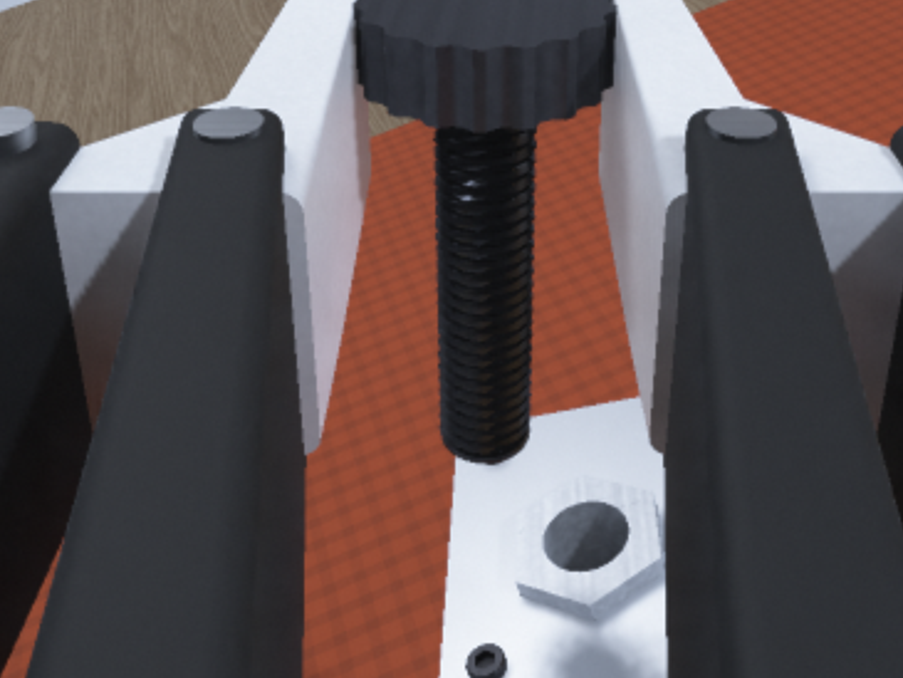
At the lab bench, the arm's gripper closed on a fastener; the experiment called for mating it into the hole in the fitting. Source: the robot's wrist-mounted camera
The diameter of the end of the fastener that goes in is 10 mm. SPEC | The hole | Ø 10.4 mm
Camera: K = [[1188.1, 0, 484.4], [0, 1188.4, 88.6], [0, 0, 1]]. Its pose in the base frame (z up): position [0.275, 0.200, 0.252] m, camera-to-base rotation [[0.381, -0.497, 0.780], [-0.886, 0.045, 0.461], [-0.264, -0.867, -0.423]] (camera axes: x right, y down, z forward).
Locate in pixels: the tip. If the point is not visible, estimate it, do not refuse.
x=485, y=434
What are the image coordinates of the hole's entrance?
x=585, y=535
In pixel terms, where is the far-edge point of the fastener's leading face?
x=476, y=405
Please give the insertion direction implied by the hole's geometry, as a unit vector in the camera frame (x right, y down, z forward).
[0.26, 0.87, 0.42]
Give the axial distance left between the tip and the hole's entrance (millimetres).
20.4 mm
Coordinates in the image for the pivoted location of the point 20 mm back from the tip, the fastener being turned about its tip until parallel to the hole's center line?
x=433, y=288
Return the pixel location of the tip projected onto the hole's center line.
x=543, y=404
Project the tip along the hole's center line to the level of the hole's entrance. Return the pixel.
x=531, y=565
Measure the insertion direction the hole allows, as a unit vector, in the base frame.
[0.00, 0.00, -1.00]
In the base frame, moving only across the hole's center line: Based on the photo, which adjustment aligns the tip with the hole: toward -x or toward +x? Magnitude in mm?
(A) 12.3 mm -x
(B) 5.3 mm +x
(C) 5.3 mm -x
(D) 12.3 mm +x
B
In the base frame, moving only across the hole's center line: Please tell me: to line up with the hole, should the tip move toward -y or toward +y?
-y
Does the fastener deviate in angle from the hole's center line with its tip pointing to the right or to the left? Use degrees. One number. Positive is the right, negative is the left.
-15
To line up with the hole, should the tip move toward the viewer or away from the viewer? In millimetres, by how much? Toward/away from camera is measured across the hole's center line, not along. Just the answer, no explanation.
away, 1.5 mm
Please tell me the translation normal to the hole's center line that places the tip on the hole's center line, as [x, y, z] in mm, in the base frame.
[5.3, -5.0, 0.0]
